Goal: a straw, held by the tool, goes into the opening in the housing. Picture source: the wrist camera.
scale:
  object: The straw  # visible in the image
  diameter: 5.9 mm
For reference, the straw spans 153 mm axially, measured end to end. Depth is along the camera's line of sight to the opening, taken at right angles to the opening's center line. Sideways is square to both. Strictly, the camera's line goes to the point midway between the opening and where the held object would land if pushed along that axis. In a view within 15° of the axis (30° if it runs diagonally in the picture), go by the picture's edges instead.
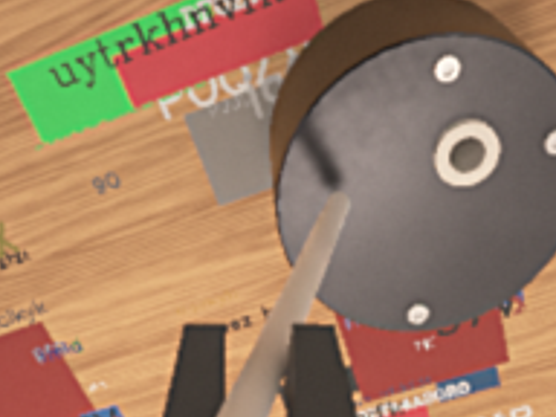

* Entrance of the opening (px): x=467, y=155
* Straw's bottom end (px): x=338, y=203
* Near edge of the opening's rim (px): x=461, y=138
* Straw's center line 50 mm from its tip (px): x=314, y=257
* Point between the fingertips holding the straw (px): x=256, y=348
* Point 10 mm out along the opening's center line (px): x=476, y=170
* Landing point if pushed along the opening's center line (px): x=336, y=195
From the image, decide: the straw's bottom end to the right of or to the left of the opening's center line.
Left
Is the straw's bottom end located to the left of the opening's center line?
Yes
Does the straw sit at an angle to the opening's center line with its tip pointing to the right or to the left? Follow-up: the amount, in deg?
Right, 5.5 deg
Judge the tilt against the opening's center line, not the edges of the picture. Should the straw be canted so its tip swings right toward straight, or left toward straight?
Left
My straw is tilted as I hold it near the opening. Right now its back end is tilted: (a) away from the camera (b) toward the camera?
b
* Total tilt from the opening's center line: 16.5 deg
